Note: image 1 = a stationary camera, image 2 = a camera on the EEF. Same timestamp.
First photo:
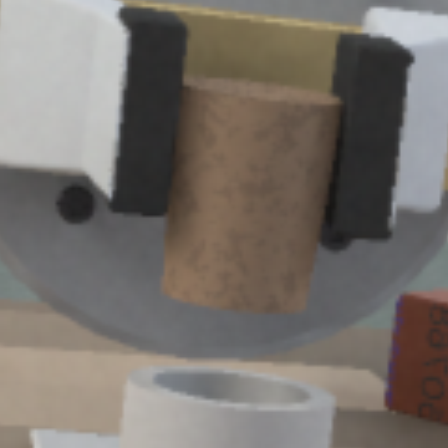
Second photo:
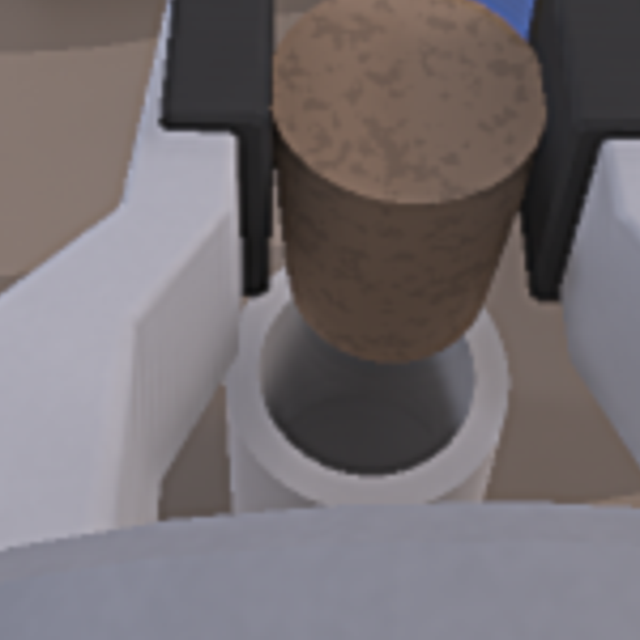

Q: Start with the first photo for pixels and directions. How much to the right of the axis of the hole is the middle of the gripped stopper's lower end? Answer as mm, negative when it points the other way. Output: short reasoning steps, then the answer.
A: Leading end at (234, 299), hole at (231, 387)
Gap along the axis ≈ 11.3 mm
Pushed straight in, it lands at (223, 392)
Its miss has a component of 7.6 px to the left
Scale that way ≈ 8.38 px/mm
Offset = 7.6 / 8.38 = 0.9 mm
Answer: -0.9

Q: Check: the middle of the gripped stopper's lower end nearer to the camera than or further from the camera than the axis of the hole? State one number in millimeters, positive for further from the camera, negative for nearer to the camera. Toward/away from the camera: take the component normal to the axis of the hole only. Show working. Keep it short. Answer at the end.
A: The first photo: leading end at (234, 299), hole at (231, 387)
The second photo: leading end at (387, 268), hole at (366, 369)
Let g be the gap along the axis, d the offset away from the first photo's camera, and s the offset to the right in the first photo
s ≈ -0.9 mm
In the first photo it looks 10.5 mm out along the axis: 0.98 g + 0.18 d = 10.5
In the second photo it looks 8.3 mm out along the axis: 0.45 g - 0.89 d = 8.3
Solving: g = 11.4 mm, d = -3.6 mm
Answer: -3.6

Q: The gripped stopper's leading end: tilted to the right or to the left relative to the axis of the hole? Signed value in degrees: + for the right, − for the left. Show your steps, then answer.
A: Leading end at (234, 299)
20 mm back along its center line: (253, 132)
If it were straight, that would be at (253, 132)
The difference has a component of 0.0 px to the right
At about 8.54 px/mm, that's 0.0 / 8.54 = 0.0 mm
Its upper end leans asin(0.0 / 20) = 0° that way
Answer: 0
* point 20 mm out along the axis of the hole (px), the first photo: (250, 224)
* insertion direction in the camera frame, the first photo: [-0.13, 0.97, 0.18]
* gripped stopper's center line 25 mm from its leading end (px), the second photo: (407, 85)
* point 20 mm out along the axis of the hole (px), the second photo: (378, 249)
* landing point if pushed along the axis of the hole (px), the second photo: (380, 334)
